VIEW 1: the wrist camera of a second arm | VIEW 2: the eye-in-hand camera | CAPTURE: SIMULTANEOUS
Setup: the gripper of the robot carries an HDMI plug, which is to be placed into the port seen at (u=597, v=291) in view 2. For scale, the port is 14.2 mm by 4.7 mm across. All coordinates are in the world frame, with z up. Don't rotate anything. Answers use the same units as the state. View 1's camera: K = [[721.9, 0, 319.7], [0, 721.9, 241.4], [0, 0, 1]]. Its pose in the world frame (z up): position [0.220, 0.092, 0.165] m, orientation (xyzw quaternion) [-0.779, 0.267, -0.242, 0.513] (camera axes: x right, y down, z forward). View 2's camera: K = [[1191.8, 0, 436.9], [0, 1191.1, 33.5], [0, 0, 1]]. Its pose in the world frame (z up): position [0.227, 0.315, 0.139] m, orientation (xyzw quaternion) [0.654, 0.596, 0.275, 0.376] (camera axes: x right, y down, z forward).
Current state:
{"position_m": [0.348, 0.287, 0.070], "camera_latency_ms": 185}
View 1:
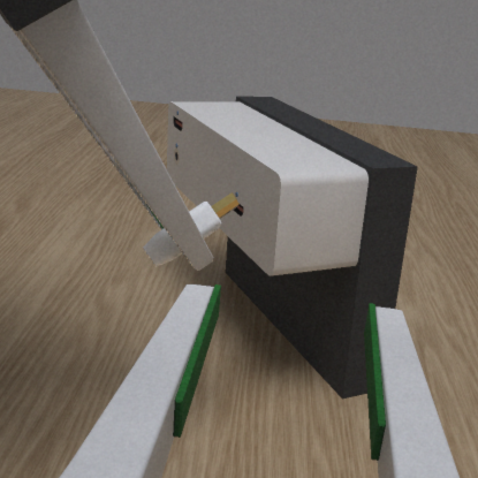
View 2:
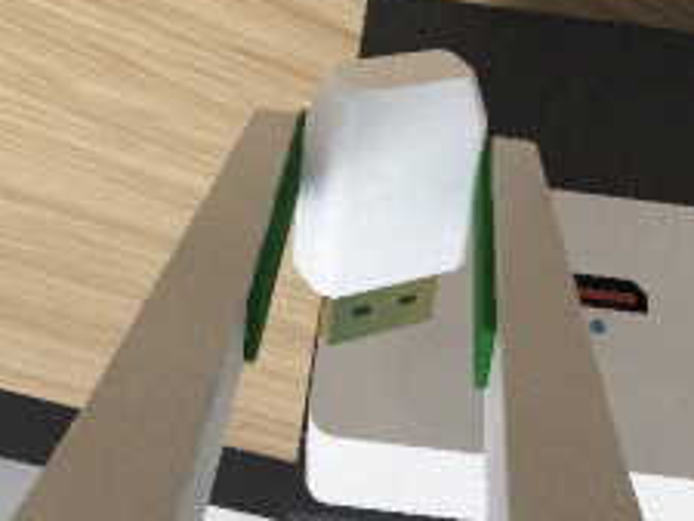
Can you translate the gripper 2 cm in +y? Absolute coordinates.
[0.348, 0.307, 0.070]
